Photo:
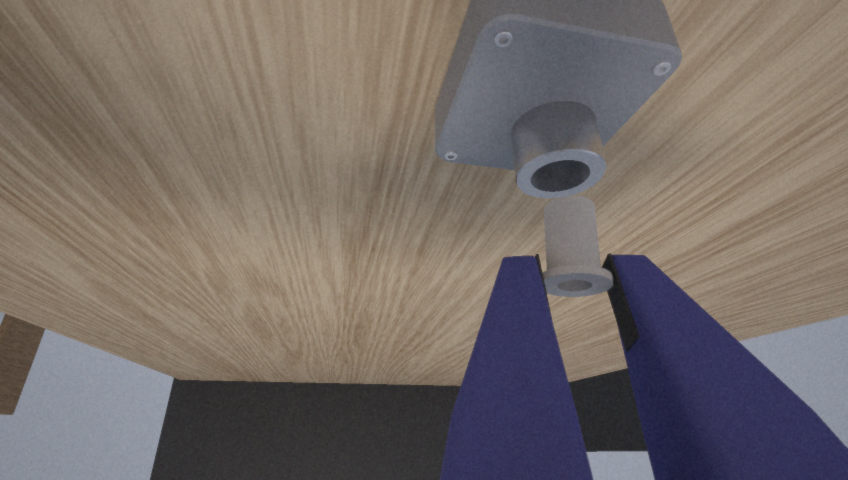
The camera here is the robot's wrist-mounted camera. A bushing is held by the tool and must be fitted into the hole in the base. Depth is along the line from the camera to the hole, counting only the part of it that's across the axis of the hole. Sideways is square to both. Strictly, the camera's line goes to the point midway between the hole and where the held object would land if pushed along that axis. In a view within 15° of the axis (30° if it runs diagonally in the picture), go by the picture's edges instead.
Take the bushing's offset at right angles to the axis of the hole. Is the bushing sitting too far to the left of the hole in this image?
No
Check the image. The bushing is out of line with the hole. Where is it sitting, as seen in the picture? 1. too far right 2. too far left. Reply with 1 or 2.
1
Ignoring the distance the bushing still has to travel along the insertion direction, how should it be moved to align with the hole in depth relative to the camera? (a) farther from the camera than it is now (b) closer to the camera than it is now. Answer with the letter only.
a
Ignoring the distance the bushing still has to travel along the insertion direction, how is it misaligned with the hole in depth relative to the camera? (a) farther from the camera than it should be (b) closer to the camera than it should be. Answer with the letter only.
b
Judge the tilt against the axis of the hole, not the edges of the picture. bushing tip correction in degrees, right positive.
-4
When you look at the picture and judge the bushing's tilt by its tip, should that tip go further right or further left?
The tip should go further left.
